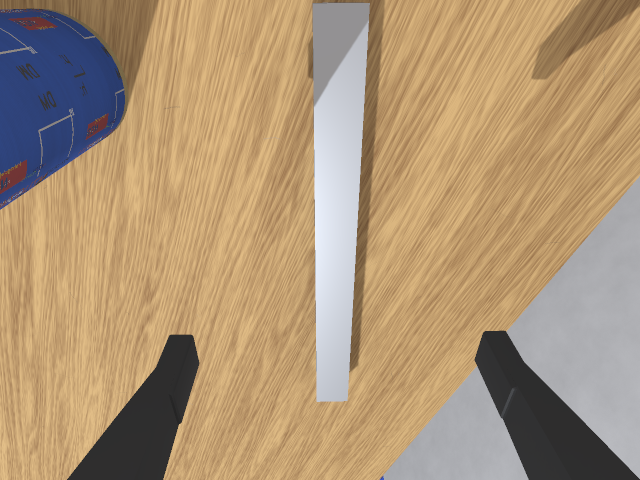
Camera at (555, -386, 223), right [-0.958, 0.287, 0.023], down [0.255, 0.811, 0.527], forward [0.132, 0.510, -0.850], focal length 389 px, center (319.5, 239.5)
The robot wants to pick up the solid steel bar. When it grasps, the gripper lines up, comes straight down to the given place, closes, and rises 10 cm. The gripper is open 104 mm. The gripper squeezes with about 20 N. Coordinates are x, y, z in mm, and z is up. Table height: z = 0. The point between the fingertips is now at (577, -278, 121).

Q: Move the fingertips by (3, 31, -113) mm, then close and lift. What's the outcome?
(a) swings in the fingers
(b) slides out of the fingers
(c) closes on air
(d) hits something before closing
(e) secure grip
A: e

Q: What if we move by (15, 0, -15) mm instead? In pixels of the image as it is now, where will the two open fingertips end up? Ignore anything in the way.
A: (171, 329) and (427, 326)

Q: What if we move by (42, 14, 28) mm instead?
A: (79, 468) and (386, 462)

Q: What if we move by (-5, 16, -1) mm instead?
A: (227, 371) and (494, 368)

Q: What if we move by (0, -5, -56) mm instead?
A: (220, 254) and (435, 252)
